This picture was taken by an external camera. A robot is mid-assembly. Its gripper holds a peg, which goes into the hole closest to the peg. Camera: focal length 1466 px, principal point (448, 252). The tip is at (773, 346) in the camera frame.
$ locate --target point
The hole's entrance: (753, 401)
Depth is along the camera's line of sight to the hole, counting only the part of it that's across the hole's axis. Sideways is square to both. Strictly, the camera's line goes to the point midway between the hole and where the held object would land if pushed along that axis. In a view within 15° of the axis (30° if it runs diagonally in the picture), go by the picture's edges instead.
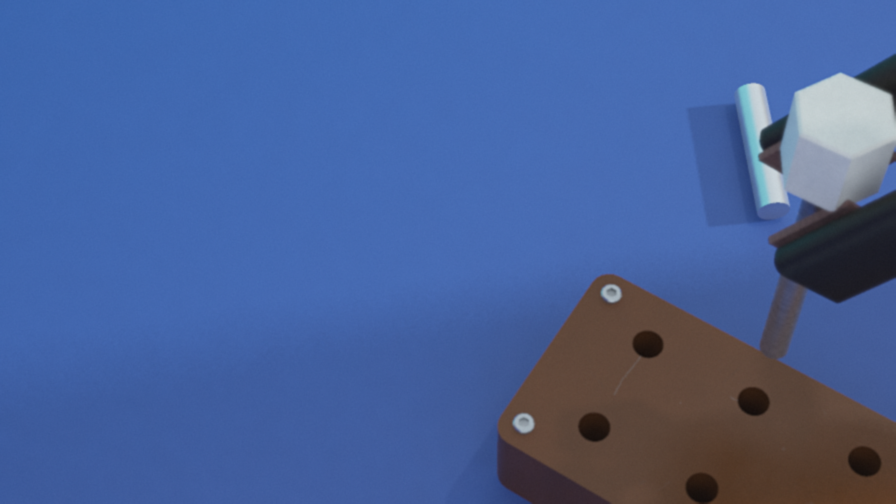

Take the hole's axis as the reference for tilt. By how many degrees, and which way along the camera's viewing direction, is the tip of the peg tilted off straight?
3° toward the camera

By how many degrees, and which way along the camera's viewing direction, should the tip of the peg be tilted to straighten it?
3° away from the camera

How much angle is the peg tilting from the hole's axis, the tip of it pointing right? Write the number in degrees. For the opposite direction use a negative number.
1

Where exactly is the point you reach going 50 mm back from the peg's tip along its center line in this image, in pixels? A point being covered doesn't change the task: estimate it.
(818, 203)

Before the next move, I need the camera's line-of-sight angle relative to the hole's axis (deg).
27°

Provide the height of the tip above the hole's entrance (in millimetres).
27 mm

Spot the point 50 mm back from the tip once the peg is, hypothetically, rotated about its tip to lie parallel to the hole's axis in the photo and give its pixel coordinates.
(820, 216)

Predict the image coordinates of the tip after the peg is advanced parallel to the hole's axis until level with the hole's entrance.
(753, 402)

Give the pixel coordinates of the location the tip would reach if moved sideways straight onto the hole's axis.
(773, 344)
